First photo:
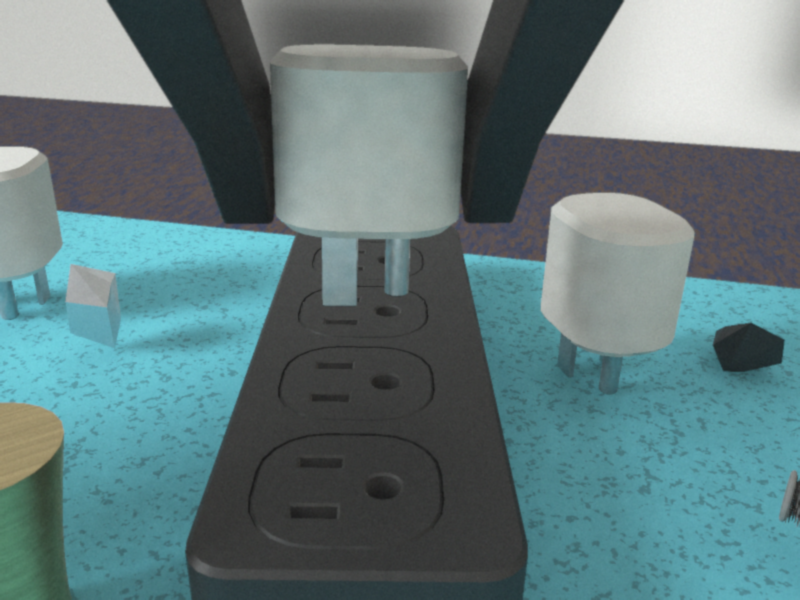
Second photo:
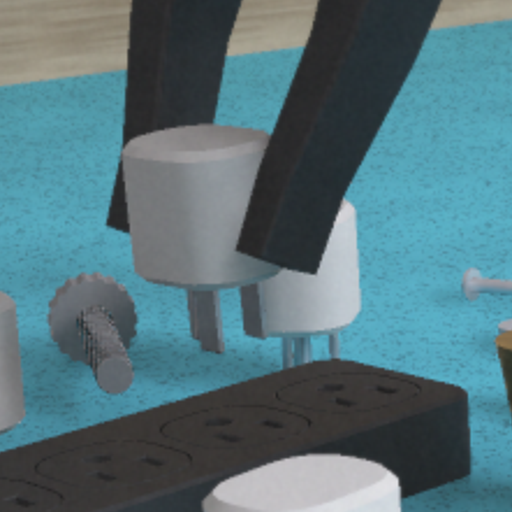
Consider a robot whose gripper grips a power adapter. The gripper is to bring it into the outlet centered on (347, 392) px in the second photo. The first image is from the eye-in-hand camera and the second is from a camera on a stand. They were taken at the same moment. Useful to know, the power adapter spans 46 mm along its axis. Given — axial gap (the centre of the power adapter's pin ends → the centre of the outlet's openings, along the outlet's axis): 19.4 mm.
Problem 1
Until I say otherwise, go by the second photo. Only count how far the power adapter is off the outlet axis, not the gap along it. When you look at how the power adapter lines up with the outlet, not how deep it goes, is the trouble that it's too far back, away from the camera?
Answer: No
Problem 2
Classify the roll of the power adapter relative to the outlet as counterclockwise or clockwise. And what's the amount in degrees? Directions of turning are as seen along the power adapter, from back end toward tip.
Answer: Counterclockwise, 2.0°
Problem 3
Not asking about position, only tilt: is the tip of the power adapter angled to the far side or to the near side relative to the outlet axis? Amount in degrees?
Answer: Far side, 0.8°
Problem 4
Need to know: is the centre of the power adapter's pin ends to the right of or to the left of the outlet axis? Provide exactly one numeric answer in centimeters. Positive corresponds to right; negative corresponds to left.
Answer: -2.8
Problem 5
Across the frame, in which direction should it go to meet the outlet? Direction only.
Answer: right
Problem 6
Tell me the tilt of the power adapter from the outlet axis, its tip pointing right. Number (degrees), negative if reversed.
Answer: 1.8
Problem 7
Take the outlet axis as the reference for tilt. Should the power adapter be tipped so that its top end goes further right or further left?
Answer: right
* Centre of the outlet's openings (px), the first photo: (347, 485)
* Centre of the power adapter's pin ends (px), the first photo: (366, 293)
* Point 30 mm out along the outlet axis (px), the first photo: (345, 324)
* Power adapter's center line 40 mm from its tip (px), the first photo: (369, 84)
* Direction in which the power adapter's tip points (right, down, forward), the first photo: [-0.03, 0.92, 0.39]
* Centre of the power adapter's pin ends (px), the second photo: (219, 341)
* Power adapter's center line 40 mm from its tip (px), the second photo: (200, 163)
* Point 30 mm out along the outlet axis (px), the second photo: (340, 264)
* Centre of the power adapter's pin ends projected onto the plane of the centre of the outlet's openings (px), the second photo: (225, 426)
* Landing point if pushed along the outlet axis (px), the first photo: (366, 377)
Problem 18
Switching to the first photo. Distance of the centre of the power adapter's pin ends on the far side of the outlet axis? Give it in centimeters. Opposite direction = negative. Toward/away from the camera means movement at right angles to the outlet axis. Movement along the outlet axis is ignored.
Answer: 3.5
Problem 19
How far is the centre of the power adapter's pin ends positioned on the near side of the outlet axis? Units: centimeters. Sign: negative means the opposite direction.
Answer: -3.5
